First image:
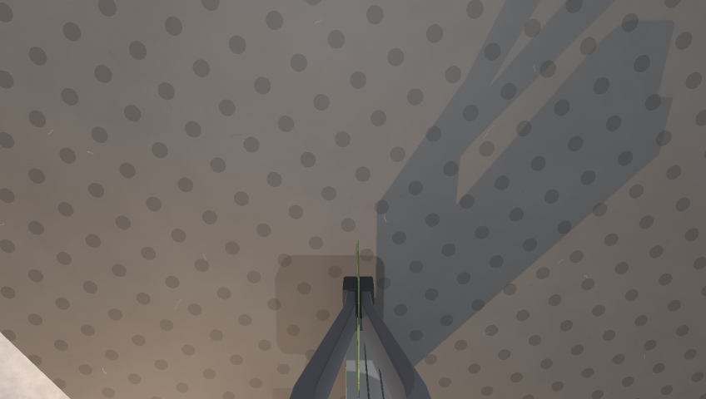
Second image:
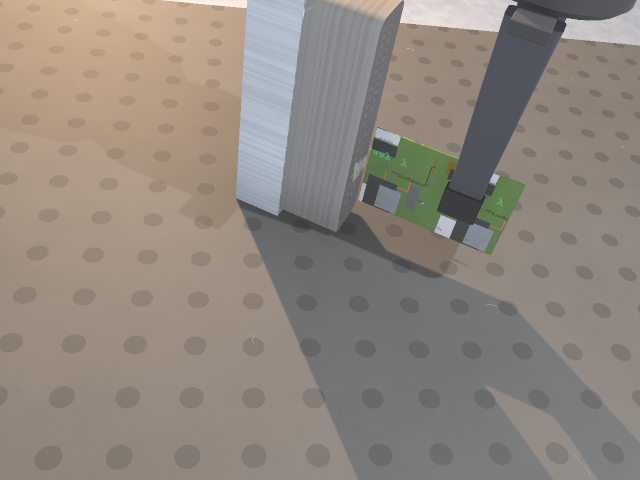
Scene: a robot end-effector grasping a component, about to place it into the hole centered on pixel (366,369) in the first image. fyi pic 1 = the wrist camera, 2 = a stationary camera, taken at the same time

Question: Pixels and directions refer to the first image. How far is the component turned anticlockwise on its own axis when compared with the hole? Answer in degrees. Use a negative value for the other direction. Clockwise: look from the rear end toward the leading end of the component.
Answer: -2

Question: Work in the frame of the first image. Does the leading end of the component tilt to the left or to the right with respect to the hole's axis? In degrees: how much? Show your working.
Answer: Leading end at (358, 365)
50 mm back along its center line: (358, 304)
If it were straight, that would be at (357, 304)
The difference has a component of 0.5 px to the right
At about 1.47 px/mm, that's 0.5 / 1.47 = 0.3 mm
Its rear end leans asin(0.3 / 50) = 0° that way
So: 0 degrees

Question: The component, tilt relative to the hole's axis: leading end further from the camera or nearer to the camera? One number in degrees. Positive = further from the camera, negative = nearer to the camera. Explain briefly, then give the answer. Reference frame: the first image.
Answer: Leading end at (358, 365)
50 mm back along its center line: (358, 304)
If it were straight, that would be at (357, 304)
The difference has a component of 0.0 px further from the camera
At about 0.87 px/mm, that's 0.0 / 0.87 = 0.0 mm
Its rear end leans asin(0.0 / 50) = 0° that way
So: 0
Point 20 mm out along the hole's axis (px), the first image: (366, 346)
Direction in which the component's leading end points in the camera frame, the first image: [0.01, 0.97, 0.26]
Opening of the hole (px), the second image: (358, 167)
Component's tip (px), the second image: (367, 165)
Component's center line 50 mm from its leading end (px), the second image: (447, 197)
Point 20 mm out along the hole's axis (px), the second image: (389, 180)
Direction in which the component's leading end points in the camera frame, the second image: [-0.90, -0.40, 0.20]
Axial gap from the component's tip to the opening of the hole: 3.6 mm
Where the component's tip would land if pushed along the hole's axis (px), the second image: (361, 162)
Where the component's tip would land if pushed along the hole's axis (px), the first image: (358, 369)

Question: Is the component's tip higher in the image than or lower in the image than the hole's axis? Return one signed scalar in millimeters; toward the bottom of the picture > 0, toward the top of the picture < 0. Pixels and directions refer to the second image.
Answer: -3.3

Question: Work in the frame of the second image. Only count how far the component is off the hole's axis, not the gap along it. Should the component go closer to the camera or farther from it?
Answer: Closer
